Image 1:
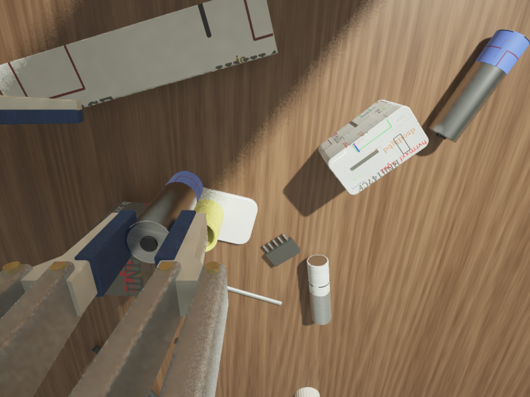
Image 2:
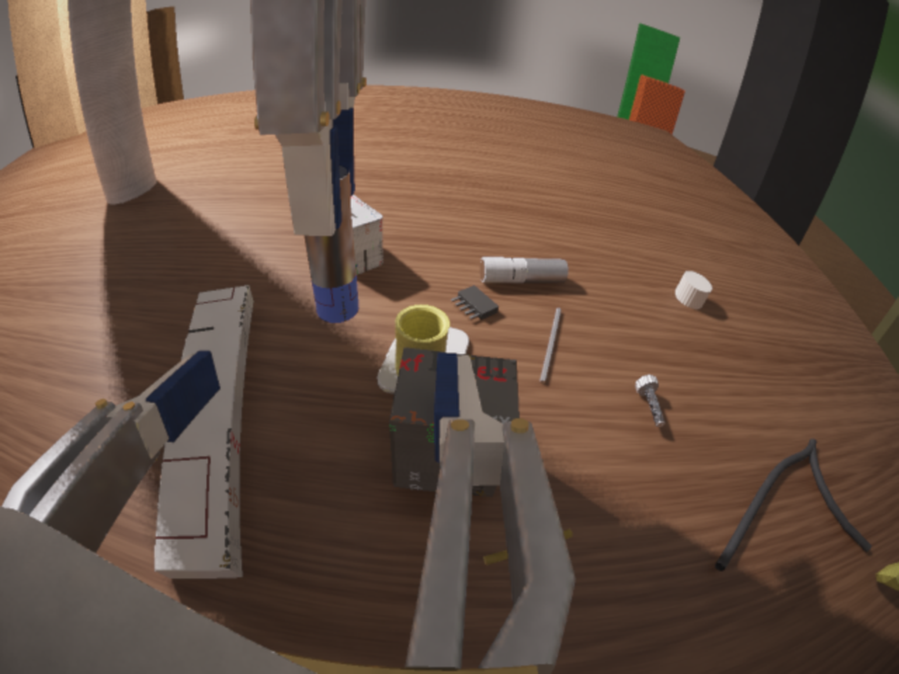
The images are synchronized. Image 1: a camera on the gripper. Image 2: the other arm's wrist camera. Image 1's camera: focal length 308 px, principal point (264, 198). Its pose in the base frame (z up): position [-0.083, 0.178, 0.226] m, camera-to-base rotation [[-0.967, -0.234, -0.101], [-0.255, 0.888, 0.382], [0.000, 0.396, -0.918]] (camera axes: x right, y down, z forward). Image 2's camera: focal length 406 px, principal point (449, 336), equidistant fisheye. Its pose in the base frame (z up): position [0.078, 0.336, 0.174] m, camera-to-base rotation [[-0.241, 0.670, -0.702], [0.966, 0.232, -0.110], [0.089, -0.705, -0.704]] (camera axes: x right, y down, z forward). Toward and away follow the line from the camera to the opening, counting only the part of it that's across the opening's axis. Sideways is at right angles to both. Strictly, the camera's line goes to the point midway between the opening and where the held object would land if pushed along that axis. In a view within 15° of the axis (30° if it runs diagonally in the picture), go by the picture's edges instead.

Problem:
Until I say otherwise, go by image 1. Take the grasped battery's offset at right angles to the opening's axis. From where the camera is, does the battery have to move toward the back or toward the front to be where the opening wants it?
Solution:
back
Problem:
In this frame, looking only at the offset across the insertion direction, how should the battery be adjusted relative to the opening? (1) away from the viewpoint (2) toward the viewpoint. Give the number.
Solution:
1
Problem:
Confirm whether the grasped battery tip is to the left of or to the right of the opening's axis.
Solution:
left
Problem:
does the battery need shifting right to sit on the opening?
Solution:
yes
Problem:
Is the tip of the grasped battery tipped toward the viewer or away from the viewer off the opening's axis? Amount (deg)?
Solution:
away, 1°
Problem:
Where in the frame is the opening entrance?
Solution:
(198, 236)
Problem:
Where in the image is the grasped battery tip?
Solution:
(186, 186)
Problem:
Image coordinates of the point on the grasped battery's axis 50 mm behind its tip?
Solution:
(163, 221)
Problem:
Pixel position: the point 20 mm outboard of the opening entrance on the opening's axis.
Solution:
(192, 252)
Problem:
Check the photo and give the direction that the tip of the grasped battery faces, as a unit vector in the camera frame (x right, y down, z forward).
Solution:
[-0.01, -0.38, 0.92]
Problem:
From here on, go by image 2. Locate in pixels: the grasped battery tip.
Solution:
(338, 309)
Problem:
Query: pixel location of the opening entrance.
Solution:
(422, 322)
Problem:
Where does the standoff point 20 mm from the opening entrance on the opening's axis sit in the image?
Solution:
(424, 291)
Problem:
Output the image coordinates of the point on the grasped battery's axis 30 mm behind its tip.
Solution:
(331, 257)
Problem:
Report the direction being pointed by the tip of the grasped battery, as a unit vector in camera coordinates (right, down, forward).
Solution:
[-0.07, 0.71, 0.70]
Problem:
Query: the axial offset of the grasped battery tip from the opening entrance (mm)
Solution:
8.3 mm
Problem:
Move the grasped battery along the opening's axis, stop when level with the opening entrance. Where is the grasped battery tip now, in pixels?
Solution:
(339, 321)
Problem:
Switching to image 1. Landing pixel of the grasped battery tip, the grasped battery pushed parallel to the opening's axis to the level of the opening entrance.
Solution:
(189, 181)
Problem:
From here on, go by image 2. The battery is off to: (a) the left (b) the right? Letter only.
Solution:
a
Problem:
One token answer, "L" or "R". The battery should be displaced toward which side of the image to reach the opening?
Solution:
R
